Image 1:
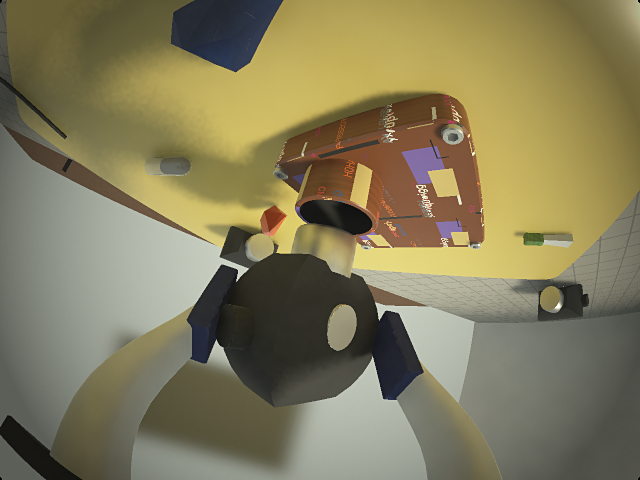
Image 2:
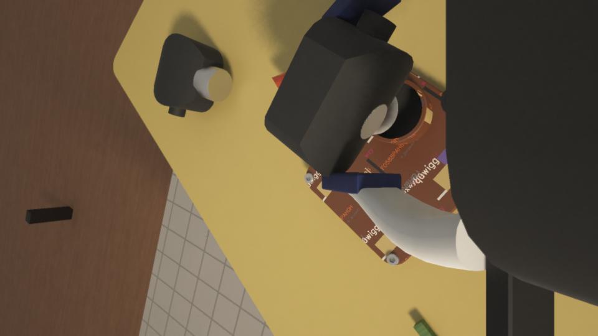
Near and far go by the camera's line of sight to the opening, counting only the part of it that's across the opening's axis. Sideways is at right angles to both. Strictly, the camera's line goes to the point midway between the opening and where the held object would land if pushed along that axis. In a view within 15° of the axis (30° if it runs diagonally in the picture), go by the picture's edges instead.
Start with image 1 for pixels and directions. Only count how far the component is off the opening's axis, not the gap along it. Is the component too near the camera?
No
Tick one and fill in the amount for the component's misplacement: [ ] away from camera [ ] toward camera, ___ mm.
Away from camera, 8 mm
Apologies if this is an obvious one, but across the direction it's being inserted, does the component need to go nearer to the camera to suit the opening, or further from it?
nearer
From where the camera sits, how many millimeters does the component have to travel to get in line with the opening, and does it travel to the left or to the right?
2 mm, to the right
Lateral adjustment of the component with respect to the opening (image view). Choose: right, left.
Right
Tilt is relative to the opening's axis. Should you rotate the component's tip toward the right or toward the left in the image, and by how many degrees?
Toward the right, 2°
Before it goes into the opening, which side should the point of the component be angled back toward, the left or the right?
It should be angled back toward the right.
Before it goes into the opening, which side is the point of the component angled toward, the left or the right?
It's angled toward the left.
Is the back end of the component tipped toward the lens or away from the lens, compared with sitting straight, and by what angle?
Away from the lens, 4°
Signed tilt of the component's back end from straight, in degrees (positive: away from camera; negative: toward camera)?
+4°
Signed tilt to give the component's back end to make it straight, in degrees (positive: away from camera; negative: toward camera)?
-4°
